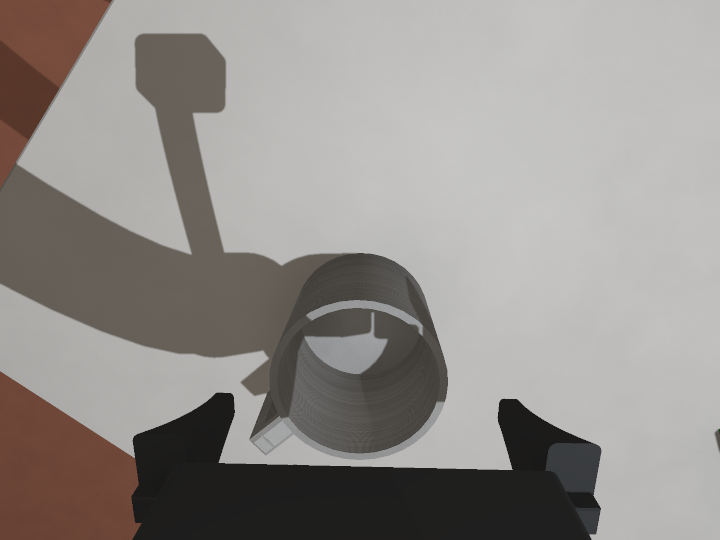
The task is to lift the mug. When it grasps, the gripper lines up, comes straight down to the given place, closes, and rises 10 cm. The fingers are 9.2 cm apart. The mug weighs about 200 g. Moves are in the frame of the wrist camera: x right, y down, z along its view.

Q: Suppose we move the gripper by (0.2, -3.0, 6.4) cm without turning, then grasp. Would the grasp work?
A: Yes.

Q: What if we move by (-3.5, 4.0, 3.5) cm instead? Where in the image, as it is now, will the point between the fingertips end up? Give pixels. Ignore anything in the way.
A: (281, 478)

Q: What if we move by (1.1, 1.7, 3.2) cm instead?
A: (390, 427)

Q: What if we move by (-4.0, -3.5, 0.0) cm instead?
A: (251, 306)

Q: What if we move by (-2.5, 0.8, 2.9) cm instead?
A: (303, 406)

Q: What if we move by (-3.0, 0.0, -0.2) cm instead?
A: (278, 409)

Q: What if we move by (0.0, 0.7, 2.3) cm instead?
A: (364, 408)

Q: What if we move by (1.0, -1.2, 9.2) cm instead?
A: (382, 335)

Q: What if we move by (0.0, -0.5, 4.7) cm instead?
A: (364, 365)
